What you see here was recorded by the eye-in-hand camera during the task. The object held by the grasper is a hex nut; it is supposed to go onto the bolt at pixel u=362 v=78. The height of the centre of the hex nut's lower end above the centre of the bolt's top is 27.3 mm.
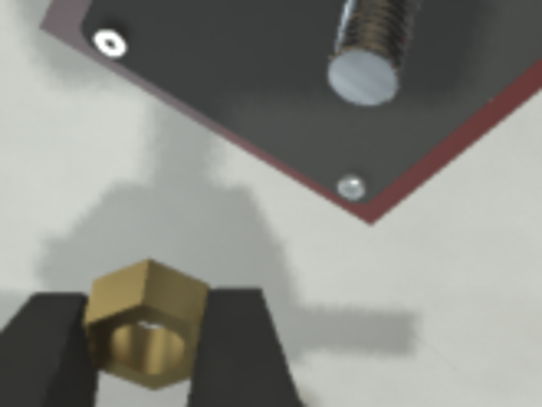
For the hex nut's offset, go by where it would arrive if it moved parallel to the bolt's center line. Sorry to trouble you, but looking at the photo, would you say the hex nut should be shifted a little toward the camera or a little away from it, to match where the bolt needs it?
toward
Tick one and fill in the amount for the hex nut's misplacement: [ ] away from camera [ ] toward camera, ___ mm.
Away from camera, 26.7 mm
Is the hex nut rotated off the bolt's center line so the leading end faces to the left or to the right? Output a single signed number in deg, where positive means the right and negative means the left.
-9
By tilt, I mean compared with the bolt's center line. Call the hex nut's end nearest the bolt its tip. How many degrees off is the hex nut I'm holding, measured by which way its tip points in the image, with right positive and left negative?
-9°
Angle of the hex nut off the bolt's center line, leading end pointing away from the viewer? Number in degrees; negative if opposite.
12
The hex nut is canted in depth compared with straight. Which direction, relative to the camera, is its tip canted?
Away from the camera
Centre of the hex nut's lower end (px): (155, 303)
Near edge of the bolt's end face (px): (373, 52)
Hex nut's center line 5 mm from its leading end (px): (151, 330)
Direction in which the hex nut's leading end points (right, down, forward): [0.01, -0.79, 0.61]
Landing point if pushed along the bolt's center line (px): (210, 159)
